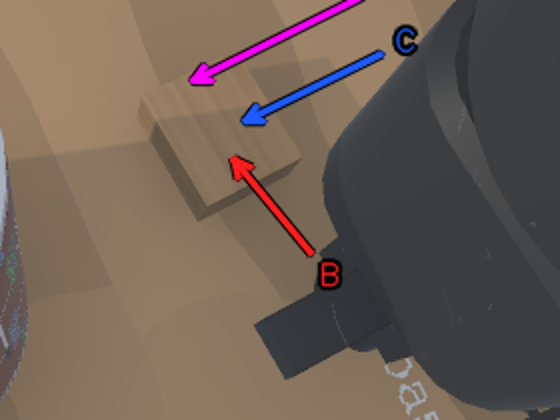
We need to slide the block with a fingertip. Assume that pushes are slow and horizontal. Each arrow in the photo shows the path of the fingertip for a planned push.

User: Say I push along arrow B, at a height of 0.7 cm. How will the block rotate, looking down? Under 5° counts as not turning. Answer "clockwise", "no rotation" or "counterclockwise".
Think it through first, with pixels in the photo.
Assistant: The push goes from (310, 253) to (234, 160).
In the photo, it goes mostly up.
The center of mass is at (216, 136).
The push's line passes through the center of mass.
Pushing up, through the center of mass, slides it with almost no turn.
Answer: no rotation
